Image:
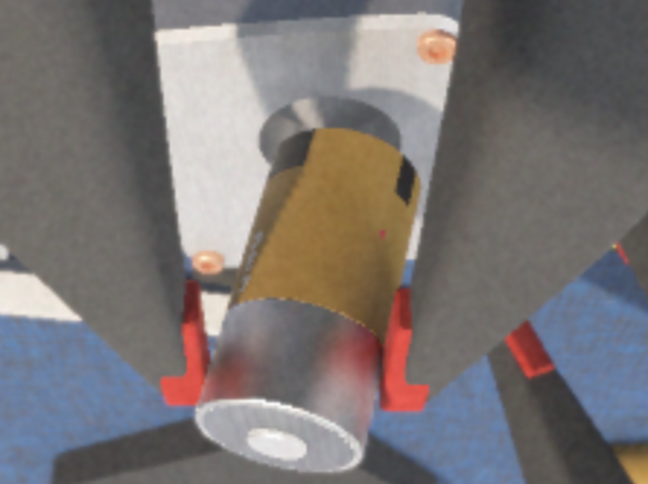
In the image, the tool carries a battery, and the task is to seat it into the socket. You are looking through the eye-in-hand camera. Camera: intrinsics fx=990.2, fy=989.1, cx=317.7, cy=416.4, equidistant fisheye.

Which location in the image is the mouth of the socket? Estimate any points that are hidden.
(329, 143)
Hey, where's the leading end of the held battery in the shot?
(347, 175)
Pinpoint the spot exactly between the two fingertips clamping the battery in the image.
(294, 388)
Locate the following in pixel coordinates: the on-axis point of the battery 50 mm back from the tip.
(277, 439)
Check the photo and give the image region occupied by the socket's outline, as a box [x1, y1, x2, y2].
[258, 96, 401, 185]
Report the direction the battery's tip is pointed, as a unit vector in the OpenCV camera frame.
[0.22, -0.90, 0.37]
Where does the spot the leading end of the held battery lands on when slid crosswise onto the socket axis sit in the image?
(329, 195)
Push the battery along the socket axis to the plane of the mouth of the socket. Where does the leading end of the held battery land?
(347, 122)
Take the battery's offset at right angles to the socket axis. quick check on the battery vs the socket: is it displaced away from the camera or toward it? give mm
toward the camera, 6.0 mm
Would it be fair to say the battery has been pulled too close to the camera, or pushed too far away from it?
pulled
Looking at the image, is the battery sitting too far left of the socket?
No
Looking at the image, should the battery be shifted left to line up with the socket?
Yes
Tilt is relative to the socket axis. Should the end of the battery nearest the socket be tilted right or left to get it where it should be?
left
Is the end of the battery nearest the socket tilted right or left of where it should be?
right
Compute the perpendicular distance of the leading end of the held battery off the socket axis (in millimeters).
6.7 mm
